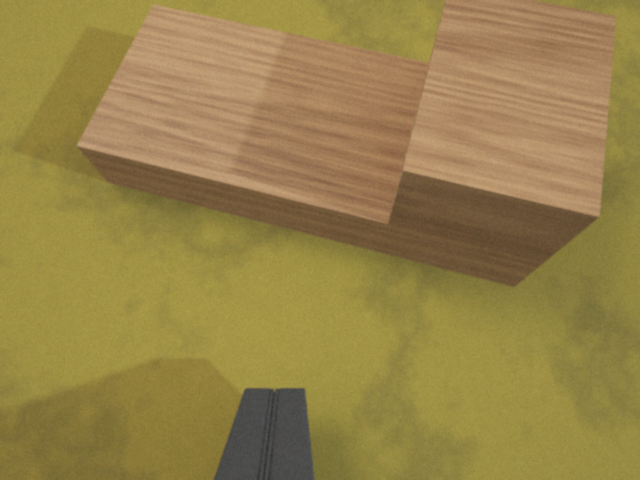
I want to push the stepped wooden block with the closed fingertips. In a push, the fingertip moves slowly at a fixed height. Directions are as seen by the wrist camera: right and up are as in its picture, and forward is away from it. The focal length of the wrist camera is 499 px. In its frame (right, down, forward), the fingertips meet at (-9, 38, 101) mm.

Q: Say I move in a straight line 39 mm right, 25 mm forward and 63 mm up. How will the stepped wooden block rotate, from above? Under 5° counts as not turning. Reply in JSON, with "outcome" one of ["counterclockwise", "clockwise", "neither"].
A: {"outcome": "counterclockwise"}

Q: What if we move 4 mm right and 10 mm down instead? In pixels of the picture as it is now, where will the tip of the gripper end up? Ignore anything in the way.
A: (294, 474)
